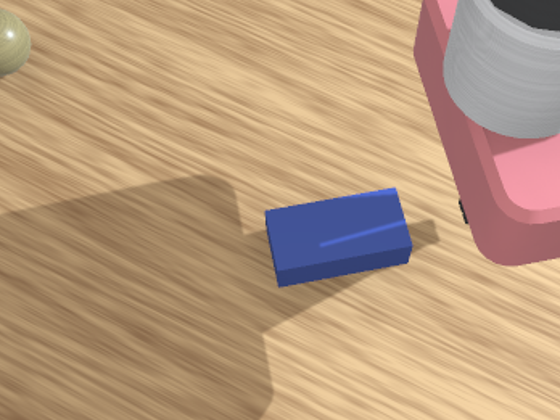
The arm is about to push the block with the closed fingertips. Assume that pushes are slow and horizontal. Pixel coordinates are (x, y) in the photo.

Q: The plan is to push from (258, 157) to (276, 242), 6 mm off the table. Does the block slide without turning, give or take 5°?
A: No.
